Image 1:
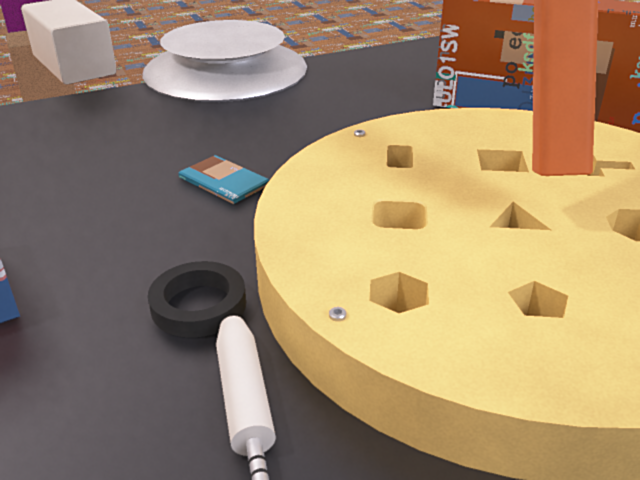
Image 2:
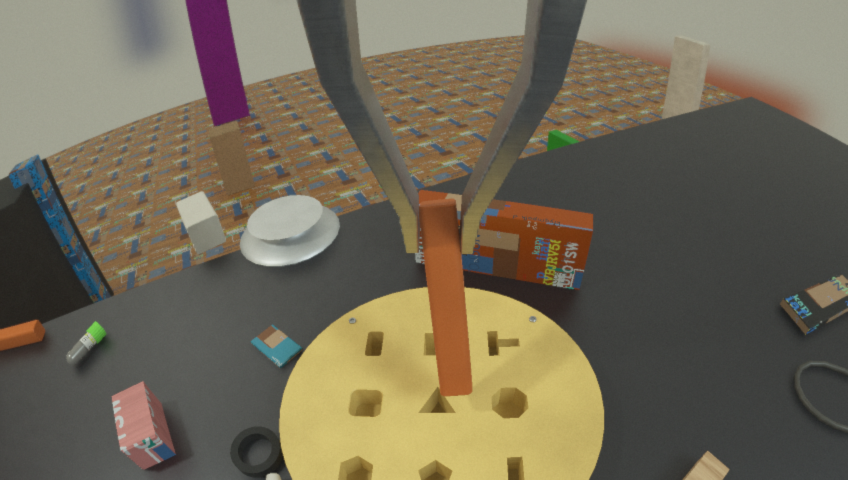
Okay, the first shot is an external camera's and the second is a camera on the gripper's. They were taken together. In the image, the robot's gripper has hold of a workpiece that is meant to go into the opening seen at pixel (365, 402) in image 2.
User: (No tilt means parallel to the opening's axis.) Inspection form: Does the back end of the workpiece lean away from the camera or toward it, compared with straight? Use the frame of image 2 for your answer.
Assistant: The back end leans 23° away from the camera.
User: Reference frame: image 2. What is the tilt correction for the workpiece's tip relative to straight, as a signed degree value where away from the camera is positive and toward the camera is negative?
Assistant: +23°
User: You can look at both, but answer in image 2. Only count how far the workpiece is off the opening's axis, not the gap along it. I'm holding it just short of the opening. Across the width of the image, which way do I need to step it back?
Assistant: To the left.
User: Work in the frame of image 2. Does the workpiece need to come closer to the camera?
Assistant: No.
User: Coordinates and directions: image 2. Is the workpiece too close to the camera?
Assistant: Yes.
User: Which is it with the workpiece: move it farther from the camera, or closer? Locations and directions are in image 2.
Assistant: Move it farther from the camera, 9 mm.
